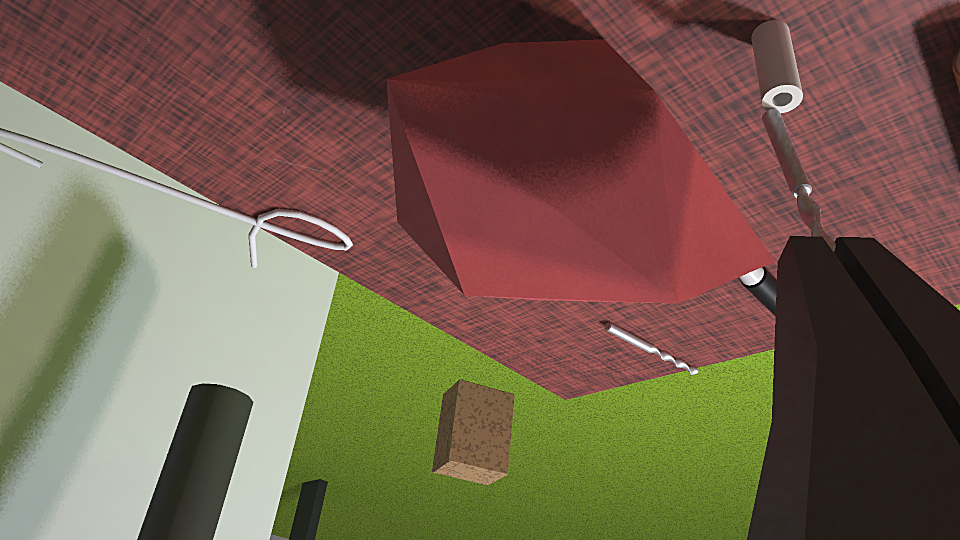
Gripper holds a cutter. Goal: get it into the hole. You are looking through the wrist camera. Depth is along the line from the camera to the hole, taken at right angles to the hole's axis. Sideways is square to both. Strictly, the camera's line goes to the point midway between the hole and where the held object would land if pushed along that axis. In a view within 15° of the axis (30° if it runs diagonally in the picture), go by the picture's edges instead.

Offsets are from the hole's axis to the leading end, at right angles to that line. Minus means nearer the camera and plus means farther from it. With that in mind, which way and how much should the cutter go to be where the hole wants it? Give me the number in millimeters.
-3.9 mm
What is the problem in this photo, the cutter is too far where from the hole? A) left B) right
A
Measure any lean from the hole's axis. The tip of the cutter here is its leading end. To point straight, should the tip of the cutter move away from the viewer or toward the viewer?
toward
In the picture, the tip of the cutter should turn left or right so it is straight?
right
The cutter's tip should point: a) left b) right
b
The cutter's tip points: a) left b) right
a
